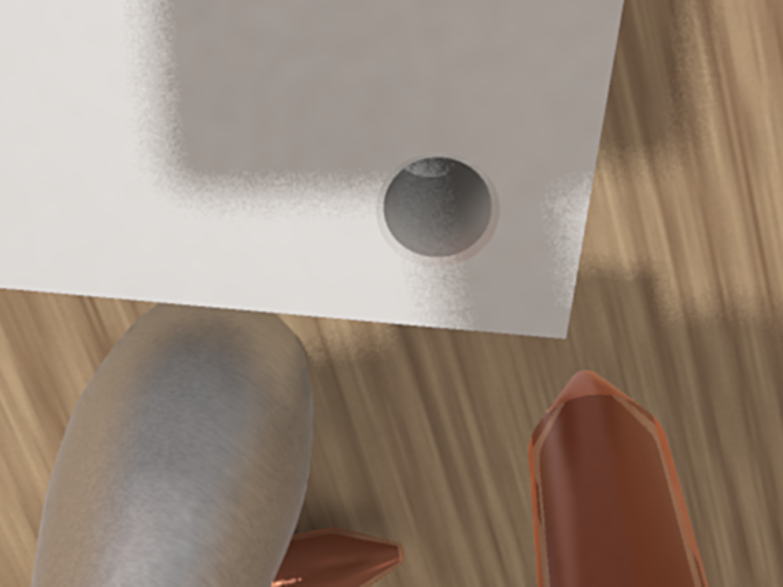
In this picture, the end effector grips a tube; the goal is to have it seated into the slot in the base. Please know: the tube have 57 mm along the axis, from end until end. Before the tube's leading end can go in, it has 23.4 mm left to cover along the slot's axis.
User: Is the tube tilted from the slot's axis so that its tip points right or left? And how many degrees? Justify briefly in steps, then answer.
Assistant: Tip at [585, 383]
20 mm back along its center line: [612, 538]
If it were straight, that would be at [633, 538]
The difference has a component of 20.4 px left
At about 13.77 px/mm, that's 20.4 / 13.77 = 1.5 mm
Its rear end leans asin(1.5 / 20) = 4° that way, so its tip points right
Answer: right, 4°
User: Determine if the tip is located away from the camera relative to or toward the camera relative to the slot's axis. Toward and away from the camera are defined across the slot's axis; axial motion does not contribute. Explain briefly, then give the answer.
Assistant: Tip at [585, 383], slot at [437, 210]
Gap along the axis ≈ 23.4 mm
Pushed straight in, it lands at [550, 267]
Its miss has a component of 77.0 px away from the camera
Scale that way ≈ 8.12 px/mm
Offset = 77.0 / 8.12 = 9.5 mm
Answer: away
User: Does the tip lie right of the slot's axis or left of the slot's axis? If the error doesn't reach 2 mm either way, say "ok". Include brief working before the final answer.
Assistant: Tip at [585, 383], slot at [437, 210]
Gap along the axis ≈ 23.4 mm
Pushed straight in, it lands at [550, 267]
Its miss has a component of 98.5 px right
Scale that way ≈ 8.92 px/mm
Offset = 98.5 / 8.92 = 11.0 mm
Answer: right
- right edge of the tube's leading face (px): [601, 381]
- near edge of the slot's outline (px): [426, 160]
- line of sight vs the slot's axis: 24°
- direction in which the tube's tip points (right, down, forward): [0.06, -0.30, 0.95]
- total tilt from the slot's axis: 4°
